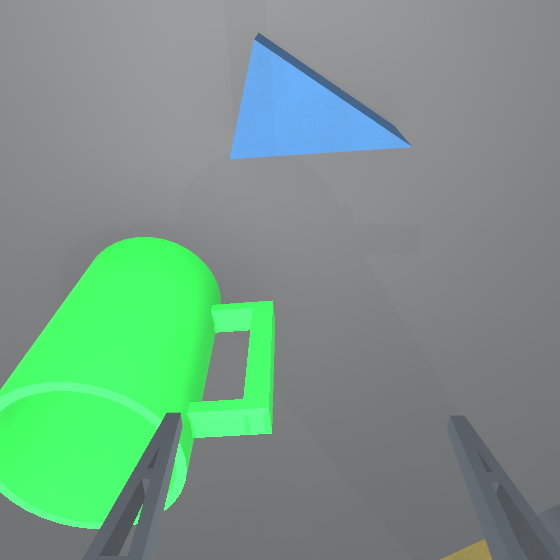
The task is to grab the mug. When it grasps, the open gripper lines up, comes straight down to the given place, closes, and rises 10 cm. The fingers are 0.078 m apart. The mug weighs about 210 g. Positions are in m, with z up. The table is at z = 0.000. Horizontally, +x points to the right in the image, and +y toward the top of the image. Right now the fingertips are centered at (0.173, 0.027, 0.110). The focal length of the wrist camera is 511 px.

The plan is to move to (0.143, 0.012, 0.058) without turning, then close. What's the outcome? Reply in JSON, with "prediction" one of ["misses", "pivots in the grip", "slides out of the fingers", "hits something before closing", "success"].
{"prediction": "success"}
